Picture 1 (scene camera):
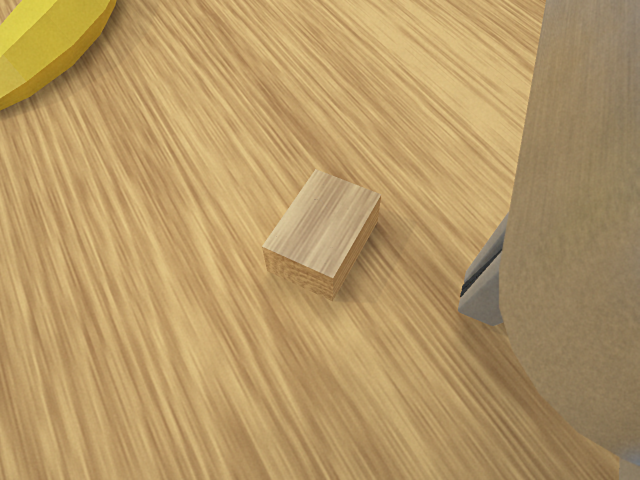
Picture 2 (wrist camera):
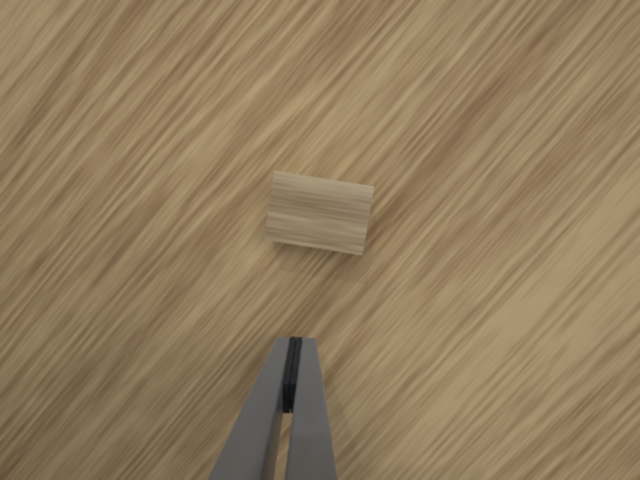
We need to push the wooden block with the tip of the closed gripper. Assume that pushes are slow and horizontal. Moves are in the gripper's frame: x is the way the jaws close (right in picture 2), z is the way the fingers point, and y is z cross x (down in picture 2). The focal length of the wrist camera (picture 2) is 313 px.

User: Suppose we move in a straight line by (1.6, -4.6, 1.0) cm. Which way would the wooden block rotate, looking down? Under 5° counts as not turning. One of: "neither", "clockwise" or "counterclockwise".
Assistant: counterclockwise
